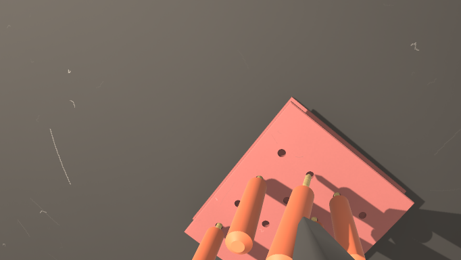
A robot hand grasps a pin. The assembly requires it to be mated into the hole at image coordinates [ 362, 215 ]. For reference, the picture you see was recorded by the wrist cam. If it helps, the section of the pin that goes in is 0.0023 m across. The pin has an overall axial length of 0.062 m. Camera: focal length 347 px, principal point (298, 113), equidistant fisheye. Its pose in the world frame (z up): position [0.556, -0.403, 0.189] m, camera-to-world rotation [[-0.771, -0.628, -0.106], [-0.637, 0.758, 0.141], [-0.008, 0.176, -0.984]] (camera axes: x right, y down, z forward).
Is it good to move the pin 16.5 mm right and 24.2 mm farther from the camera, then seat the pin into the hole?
Not yet. Tilt the pin's tail end 7° right, pivoting on its leading end. Then make that move, and guide it straight in.
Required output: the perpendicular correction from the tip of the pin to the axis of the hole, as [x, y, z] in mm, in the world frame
[-29.3, 1.1, 0.0]
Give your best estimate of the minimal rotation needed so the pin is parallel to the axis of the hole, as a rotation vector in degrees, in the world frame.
[4, -5, 0]
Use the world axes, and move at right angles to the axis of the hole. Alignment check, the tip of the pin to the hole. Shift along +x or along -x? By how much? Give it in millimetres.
-x, 29.3 mm
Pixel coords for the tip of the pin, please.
(309, 174)
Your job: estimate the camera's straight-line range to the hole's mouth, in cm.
14.3 cm
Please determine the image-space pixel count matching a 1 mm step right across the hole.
2.5
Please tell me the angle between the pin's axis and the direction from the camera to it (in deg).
21°
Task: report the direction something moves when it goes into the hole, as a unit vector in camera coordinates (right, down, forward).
[0.01, -0.18, 0.98]
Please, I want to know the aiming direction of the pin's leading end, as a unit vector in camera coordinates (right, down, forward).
[0.13, -0.17, 0.98]
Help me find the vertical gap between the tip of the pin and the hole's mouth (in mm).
3.4 mm
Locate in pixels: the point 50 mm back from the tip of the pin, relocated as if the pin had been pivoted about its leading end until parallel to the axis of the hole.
(313, 245)
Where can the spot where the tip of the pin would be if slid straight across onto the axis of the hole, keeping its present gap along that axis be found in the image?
(363, 219)
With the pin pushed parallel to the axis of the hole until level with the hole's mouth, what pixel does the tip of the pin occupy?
(309, 171)
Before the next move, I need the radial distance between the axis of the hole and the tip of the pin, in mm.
29.3 mm
